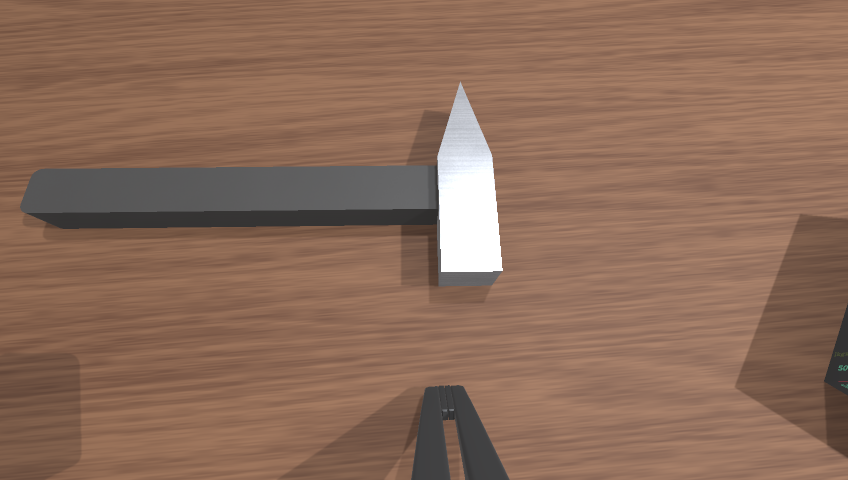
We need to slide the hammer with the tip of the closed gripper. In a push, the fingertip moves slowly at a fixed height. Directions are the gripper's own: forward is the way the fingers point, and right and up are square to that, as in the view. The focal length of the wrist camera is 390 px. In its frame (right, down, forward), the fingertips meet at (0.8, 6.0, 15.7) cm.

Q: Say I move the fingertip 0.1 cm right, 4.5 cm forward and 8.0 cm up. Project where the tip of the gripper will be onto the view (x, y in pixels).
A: (435, 186)

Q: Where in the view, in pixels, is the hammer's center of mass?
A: (438, 198)

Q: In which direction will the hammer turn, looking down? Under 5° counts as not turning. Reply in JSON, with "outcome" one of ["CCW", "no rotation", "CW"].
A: {"outcome": "no rotation"}
